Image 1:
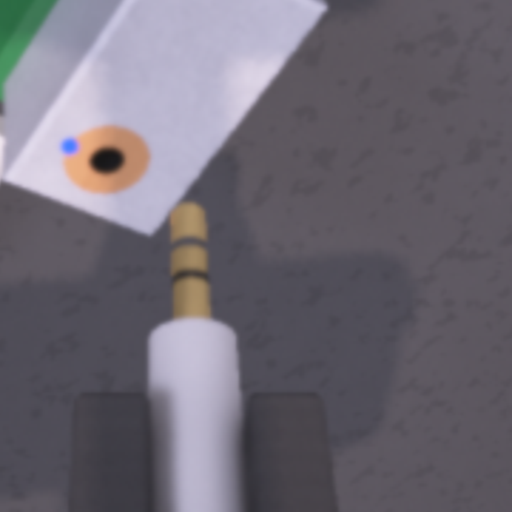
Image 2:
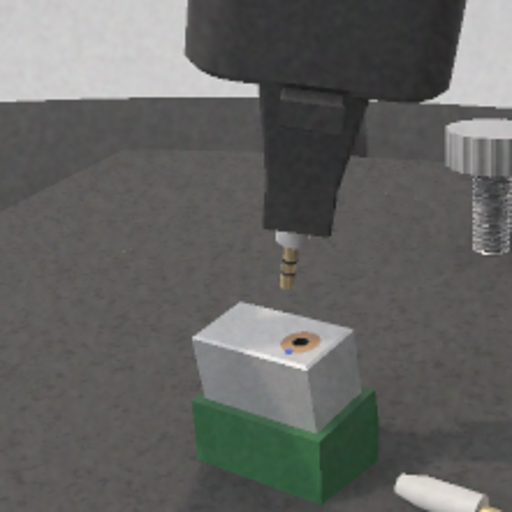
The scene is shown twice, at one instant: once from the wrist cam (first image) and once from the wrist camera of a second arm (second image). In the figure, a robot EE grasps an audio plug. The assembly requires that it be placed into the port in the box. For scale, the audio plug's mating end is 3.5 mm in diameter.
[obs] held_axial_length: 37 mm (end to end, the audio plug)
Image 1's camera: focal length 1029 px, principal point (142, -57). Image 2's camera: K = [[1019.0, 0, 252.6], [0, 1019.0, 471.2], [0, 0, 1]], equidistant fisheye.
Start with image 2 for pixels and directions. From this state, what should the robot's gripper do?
Tilt the audio plug's tail end 13° to the left and 9° away from the viewer, pivoting on its tip. Move the audio plug 1.3 mm to the right and 7.8 mm toward the viewer. Then guide it straight in.
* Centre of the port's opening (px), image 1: (106, 160)
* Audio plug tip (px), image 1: (187, 209)
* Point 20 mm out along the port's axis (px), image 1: (123, 295)
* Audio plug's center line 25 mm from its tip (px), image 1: (197, 463)
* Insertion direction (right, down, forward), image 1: [-0.11, -0.47, 0.88]
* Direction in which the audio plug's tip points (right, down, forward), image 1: [0.00, -0.68, 0.73]
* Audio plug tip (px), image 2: (286, 287)
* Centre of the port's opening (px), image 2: (300, 342)
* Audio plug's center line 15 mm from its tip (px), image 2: (293, 235)
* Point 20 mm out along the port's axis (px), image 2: (289, 270)
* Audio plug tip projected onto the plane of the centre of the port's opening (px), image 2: (292, 327)
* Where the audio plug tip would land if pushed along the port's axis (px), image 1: (172, 138)
